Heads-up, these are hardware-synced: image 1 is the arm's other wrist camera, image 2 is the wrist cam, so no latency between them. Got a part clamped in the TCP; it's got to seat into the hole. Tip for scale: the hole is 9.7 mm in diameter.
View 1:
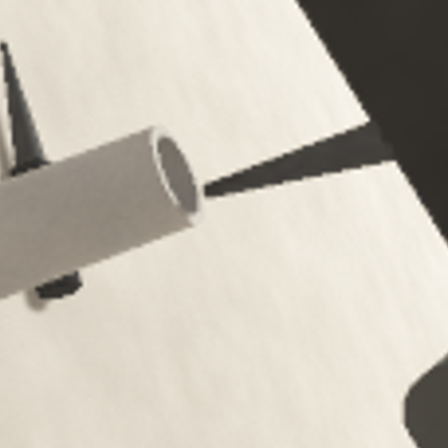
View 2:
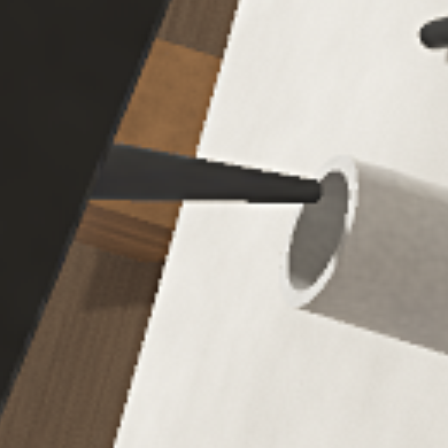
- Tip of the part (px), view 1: [206, 191]
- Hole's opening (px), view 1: [178, 174]
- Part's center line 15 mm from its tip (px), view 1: [327, 156]
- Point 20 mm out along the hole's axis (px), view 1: [352, 109]
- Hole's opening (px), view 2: [317, 230]
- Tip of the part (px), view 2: [315, 191]
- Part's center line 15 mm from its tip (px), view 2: [130, 173]
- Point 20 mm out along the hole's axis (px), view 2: [62, 152]
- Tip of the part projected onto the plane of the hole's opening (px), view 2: [337, 198]
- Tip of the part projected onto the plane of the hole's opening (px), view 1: [191, 196]
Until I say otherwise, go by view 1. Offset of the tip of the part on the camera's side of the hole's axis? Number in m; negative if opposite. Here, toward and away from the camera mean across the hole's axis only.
-0.001
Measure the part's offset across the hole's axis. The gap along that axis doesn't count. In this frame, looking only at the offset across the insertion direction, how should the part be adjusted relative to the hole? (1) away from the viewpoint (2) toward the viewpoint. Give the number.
2
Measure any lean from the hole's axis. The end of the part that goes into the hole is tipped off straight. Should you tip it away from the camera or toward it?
toward
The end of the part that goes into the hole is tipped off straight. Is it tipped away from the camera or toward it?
away
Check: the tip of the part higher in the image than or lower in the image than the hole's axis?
Lower
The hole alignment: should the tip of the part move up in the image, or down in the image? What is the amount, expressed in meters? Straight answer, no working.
Up, 0.003 m
